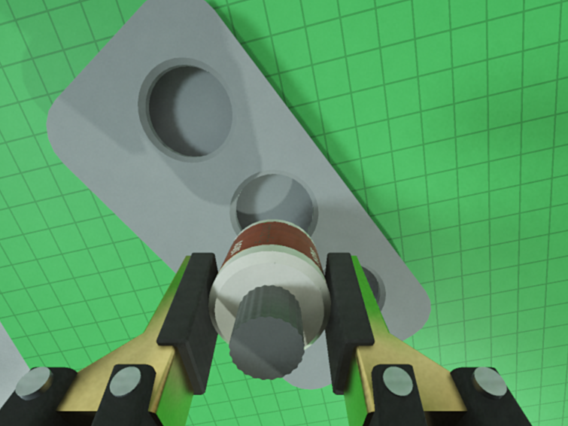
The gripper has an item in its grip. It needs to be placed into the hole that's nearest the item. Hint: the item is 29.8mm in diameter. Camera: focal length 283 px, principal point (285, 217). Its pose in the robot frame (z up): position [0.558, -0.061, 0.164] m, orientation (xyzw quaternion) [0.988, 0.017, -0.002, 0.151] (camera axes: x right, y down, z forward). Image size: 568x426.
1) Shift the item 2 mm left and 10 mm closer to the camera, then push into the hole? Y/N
Yes. It's already straight, so go ahead.
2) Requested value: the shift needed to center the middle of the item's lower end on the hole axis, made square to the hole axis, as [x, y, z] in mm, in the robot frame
[-1.1, 9.7, 0.0]
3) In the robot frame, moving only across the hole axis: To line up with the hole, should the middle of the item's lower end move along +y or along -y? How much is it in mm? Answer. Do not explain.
10 mm +y
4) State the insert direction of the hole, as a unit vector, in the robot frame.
[0.00, 0.00, -1.00]
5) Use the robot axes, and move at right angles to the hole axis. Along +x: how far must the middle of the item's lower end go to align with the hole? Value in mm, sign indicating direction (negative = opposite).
-1
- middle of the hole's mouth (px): (274, 214)
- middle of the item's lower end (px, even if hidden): (273, 259)
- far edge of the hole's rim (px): (269, 250)
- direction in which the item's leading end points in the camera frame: [-0.01, -0.27, 0.96]
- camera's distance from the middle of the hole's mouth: 11.4 cm
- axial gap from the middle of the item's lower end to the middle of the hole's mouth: 21 mm
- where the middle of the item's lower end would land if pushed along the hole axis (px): (276, 237)
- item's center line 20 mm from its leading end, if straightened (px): (270, 292)
